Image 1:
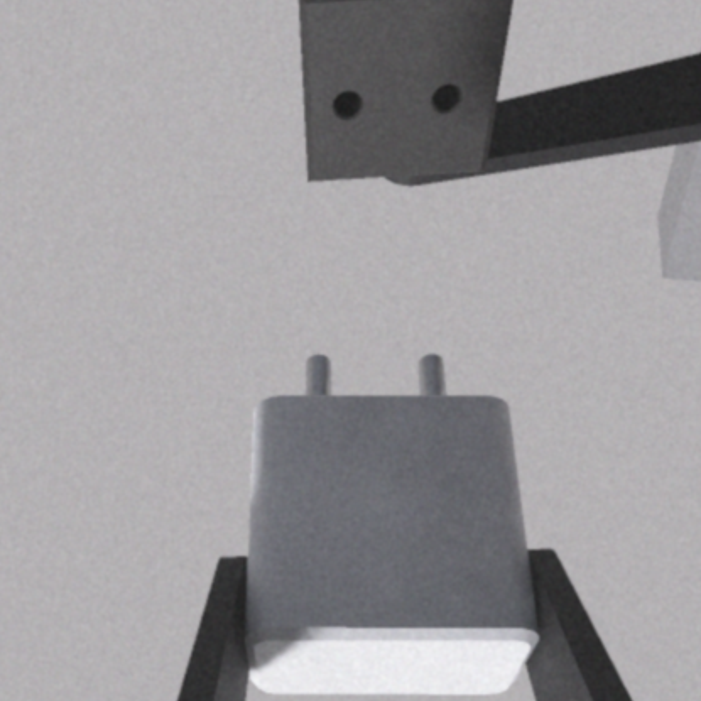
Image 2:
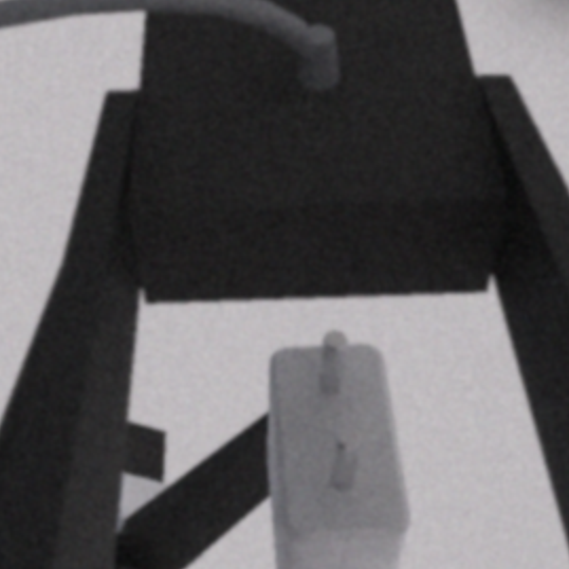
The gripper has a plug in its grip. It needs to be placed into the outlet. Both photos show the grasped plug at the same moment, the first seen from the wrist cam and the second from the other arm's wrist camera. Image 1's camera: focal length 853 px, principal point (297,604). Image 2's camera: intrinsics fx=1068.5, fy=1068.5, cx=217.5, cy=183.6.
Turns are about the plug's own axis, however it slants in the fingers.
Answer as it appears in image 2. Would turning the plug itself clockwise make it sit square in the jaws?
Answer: yes
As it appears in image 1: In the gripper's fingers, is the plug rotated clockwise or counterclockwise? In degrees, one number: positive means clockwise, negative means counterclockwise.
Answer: +3
